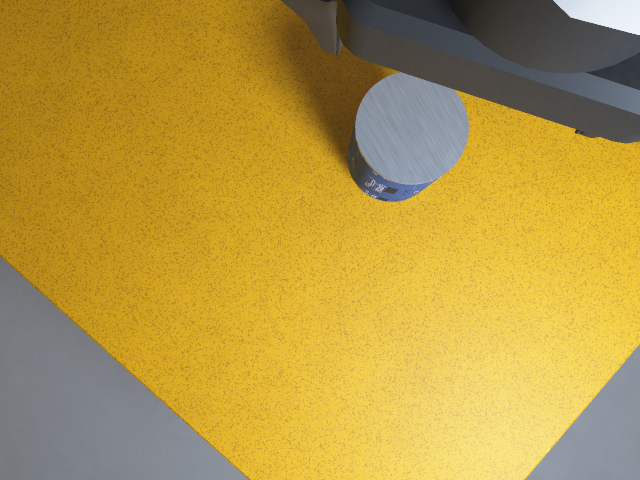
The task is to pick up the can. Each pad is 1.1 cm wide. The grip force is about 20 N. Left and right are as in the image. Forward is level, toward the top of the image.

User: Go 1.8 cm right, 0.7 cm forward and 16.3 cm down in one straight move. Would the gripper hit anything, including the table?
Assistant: No.
